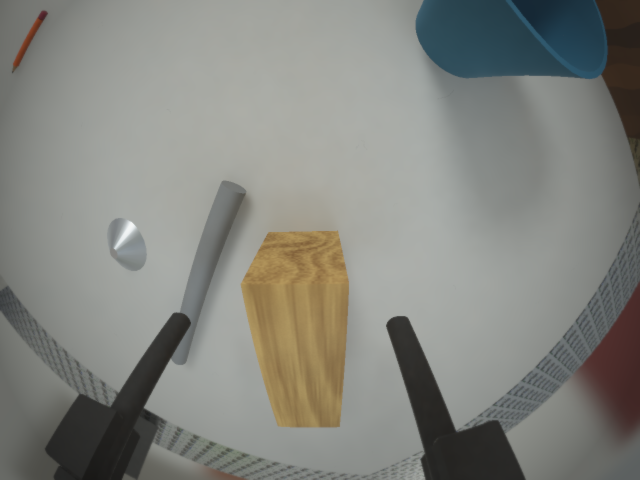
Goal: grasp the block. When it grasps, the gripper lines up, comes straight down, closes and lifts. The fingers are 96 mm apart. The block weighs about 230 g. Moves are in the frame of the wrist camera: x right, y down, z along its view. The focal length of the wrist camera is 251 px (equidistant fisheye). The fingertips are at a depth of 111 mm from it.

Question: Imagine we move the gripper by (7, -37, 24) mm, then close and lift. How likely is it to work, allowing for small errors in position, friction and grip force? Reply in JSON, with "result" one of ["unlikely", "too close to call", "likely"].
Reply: {"result": "too close to call"}

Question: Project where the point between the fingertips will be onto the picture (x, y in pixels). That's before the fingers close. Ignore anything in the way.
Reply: (301, 245)

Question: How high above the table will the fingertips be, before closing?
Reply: 28 mm

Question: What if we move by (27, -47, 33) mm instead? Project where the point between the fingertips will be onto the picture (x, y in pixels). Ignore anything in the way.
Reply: (336, 228)

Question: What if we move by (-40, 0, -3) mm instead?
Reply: (202, 321)

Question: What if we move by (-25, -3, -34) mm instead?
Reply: (201, 342)

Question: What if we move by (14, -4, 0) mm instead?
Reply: (313, 318)

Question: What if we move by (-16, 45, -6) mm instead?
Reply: (255, 405)

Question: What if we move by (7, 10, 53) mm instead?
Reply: (304, 313)

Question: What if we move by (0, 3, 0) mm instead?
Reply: (283, 330)

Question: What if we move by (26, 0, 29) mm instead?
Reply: (336, 308)
